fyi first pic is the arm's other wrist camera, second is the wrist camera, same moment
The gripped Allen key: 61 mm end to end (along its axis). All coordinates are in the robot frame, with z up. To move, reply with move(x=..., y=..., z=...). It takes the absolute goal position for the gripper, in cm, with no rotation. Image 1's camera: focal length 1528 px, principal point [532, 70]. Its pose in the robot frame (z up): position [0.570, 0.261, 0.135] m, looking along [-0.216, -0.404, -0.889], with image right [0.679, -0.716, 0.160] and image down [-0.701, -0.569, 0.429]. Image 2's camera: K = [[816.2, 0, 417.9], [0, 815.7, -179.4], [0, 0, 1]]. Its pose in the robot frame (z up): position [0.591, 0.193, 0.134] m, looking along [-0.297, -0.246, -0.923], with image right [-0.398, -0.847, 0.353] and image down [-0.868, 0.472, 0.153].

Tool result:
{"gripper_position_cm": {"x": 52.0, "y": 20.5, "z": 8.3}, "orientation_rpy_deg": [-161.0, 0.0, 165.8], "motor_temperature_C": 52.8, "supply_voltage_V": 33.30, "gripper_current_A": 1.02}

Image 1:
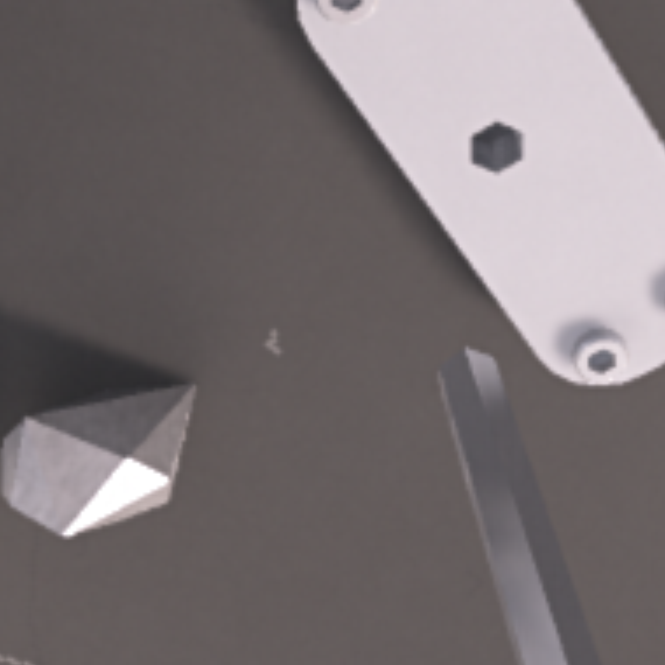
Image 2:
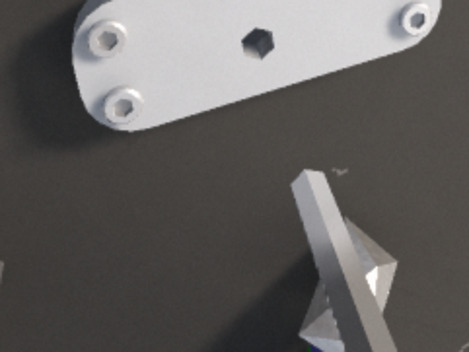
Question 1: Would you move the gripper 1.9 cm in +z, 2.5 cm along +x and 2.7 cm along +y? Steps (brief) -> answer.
Now at {"x": 52.0, "y": 20.5, "z": 8.3}
Move by {"x": 2.5, "y": 2.7, "z": 1.9}
x: 52.0 + 2.5 = 54.5
y: 20.5 + 2.7 = 23.2
z: 8.3 + 1.9 = 10.2
=> move(x=54.5, y=23.2, z=10.2)
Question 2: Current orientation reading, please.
[-161.0, 0.0, 165.8]
